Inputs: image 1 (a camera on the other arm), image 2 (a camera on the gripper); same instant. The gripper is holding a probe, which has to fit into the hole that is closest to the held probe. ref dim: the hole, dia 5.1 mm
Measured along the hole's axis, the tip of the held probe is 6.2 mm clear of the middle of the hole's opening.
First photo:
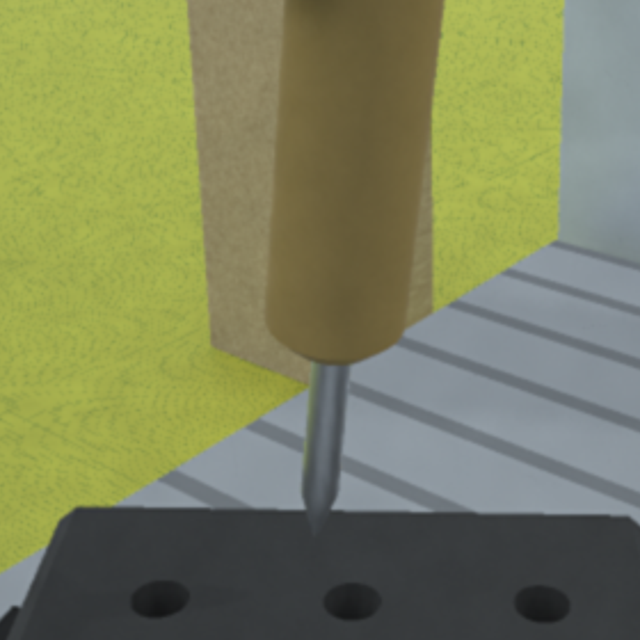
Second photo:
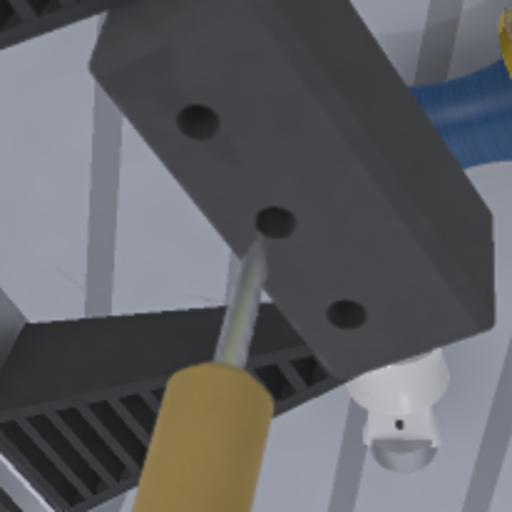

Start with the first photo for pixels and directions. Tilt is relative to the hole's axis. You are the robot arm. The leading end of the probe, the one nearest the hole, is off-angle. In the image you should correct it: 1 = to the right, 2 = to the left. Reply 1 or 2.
1
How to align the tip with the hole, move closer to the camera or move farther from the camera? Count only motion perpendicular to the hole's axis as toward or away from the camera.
closer
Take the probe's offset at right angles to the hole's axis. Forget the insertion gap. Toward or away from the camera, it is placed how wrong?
Too far away from the camera
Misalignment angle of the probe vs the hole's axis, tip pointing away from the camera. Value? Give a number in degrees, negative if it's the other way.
8
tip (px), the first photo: [315, 534]
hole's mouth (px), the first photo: [352, 601]
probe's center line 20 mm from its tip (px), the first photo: [333, 343]
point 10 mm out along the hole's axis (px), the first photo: [354, 502]
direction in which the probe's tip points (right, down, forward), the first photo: [-0.12, 0.89, 0.44]
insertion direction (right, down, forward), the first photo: [-0.05, 0.95, 0.32]
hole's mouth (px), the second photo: [275, 222]
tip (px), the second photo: [261, 235]
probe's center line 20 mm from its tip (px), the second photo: [224, 380]
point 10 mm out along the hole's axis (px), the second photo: [266, 281]
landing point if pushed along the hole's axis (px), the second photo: [267, 201]
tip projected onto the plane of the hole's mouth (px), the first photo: [315, 594]
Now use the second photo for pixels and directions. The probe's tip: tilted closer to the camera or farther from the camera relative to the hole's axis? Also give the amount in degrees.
8° closer
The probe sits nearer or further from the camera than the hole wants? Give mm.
Nearer, 3 mm.
